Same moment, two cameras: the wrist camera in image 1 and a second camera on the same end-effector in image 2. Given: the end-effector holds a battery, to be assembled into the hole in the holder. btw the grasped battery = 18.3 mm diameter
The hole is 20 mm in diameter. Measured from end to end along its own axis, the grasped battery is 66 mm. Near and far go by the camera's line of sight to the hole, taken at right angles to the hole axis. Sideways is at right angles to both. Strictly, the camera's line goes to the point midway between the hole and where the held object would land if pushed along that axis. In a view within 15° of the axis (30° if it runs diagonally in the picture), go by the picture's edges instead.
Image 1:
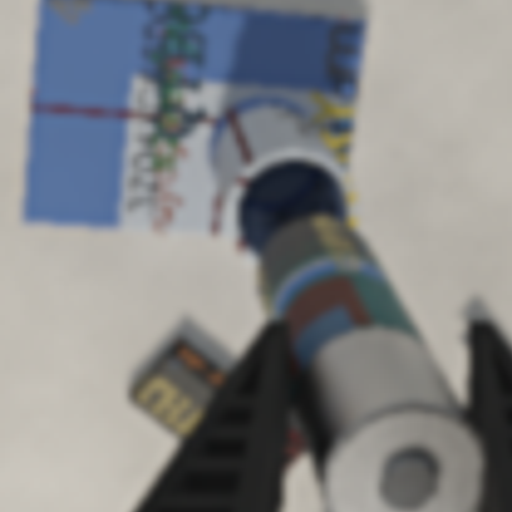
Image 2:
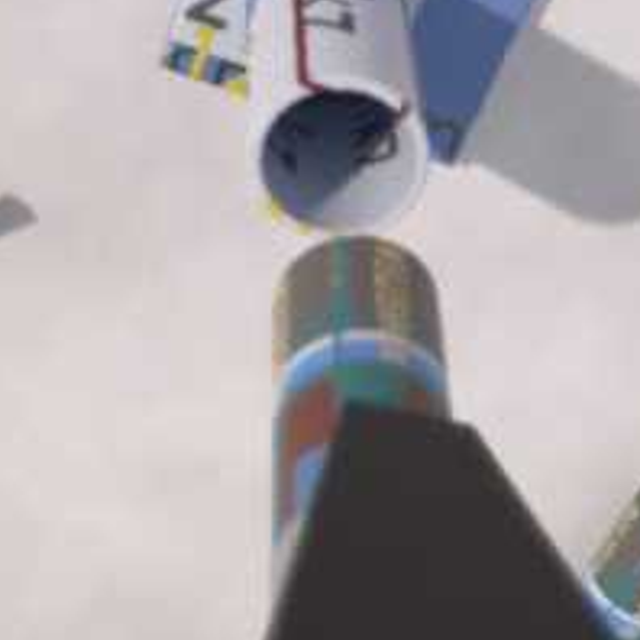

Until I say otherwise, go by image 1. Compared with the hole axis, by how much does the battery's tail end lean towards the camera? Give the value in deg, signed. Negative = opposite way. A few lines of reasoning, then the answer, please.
Tip at (316, 274)
50 mm back along its center line: (380, 420)
If it were straight, that would be at (377, 413)
The difference has a component of 7.3 px farther from the camera
At about 7.75 px/mm, that's 7.3 / 7.75 = 0.9 mm
Its tail end leans asin(0.9 / 50) = 1° that way, so its tip points closer to the camera
So: -1
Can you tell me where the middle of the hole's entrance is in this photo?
(293, 213)
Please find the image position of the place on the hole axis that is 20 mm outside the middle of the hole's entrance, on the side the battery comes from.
(308, 248)
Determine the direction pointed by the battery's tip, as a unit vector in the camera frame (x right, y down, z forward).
[-0.19, -0.40, 0.90]
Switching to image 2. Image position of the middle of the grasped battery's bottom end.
(356, 305)
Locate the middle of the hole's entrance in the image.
(338, 161)
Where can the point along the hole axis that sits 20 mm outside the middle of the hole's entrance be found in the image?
(345, 244)
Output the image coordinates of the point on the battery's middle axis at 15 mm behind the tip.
(360, 384)
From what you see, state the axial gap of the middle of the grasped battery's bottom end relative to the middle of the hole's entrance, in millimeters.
34.3 mm
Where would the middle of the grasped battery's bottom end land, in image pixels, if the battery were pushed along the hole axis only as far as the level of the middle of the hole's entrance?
(343, 156)
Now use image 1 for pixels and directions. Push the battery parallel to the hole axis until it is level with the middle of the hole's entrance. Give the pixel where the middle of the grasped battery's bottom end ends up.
(288, 211)
